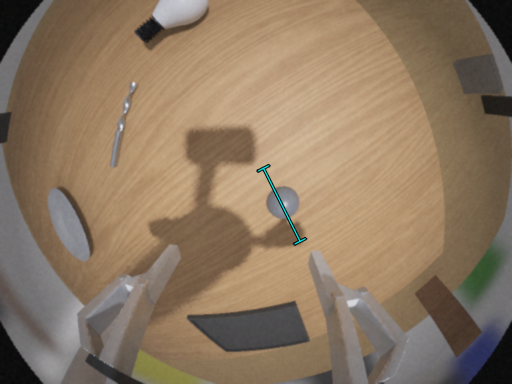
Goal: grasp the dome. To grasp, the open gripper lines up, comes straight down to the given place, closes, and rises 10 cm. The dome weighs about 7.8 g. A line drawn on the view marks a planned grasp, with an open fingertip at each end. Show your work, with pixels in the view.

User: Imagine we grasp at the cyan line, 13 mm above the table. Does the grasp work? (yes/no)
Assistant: Open fingertips: (263, 168) and (300, 241)
Way in: clear.
The fingers overlap it by 6 mm from their tips.
They meet a corner or a slope.
That's too steep for friction to hold.
Answer: no
